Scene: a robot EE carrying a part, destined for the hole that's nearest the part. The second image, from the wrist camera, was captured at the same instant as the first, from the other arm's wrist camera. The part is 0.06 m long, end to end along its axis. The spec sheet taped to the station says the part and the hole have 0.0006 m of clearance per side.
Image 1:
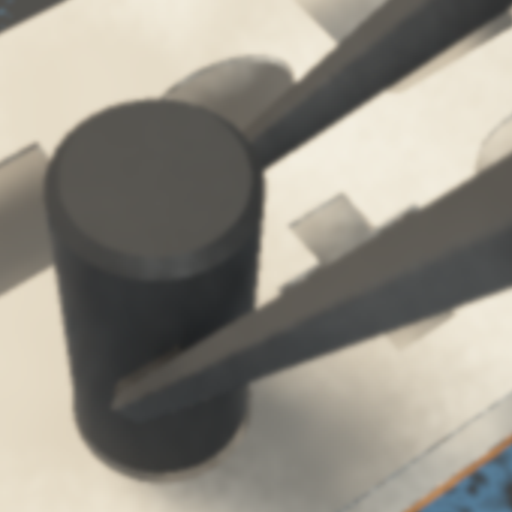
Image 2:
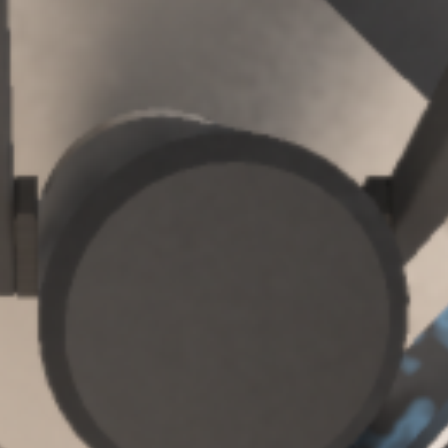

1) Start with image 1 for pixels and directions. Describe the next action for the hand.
It's lined up and straight, so slide it straight in.
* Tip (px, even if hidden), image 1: [161, 400]
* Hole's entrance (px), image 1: [162, 401]
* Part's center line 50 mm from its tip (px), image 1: [156, 222]
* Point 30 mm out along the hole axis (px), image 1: [160, 305]
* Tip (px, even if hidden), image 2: [155, 237]
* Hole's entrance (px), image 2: [155, 235]
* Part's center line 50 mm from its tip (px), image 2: [209, 306]
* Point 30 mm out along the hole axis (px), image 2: [184, 268]
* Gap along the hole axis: 0.2 mm
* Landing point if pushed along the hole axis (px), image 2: [155, 237]
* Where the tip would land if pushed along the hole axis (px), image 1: [161, 401]
